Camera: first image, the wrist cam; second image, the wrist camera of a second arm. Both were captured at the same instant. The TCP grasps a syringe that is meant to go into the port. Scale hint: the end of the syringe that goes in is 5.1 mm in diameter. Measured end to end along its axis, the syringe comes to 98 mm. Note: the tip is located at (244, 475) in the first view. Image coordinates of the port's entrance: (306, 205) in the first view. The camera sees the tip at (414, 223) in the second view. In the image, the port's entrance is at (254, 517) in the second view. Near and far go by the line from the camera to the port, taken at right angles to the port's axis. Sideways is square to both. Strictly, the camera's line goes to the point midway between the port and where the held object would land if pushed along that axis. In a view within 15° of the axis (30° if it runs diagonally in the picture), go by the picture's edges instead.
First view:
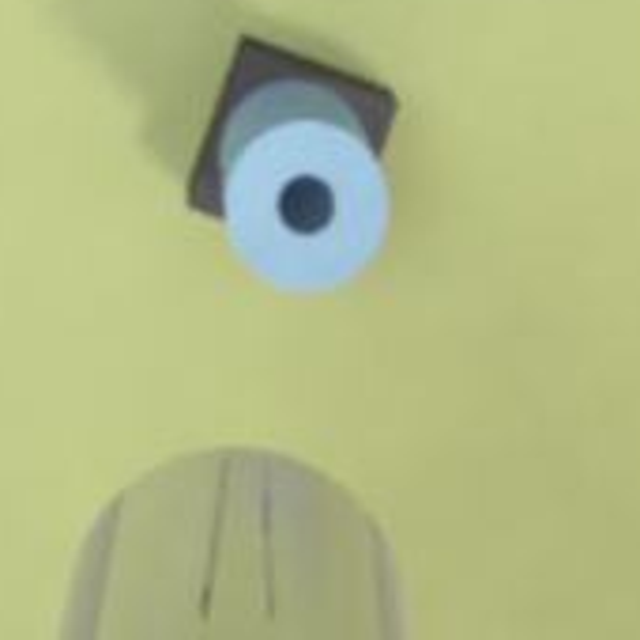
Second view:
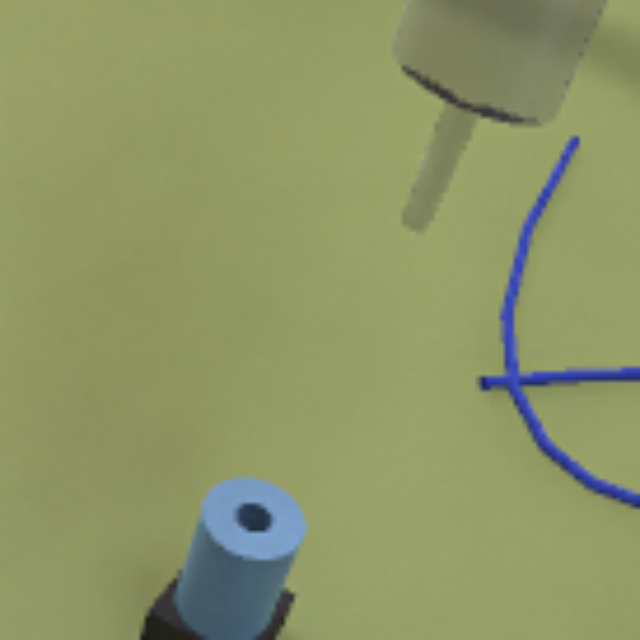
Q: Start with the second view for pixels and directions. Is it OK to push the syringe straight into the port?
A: Not yet. Swing the syringe's tail end 3 degrees left and 3 degrees closer to the camera, pivoting on its tip. Move the syringe 8.0 mm left and 7.6 mm closer to the camera. Then slide it straight in.
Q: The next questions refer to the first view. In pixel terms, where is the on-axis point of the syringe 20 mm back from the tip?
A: (237, 596)
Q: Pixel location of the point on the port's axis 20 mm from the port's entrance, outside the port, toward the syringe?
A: (319, 255)
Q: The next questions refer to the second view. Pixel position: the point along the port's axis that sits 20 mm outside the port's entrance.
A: (283, 435)
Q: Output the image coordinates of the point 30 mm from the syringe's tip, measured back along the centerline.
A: (491, 38)
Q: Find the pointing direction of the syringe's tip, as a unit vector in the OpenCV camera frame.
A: [-0.22, 0.76, 0.61]
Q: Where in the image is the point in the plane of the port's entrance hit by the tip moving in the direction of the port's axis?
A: (309, 503)
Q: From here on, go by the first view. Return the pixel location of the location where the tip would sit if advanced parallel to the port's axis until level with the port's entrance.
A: (225, 266)
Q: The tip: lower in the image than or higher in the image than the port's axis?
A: lower
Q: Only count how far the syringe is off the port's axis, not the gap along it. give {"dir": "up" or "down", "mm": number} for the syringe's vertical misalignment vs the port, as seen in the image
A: {"dir": "down", "mm": 6.4}
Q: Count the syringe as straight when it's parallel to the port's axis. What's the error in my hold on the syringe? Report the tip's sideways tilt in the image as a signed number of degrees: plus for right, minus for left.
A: 4°
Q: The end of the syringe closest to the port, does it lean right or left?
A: It leans right.
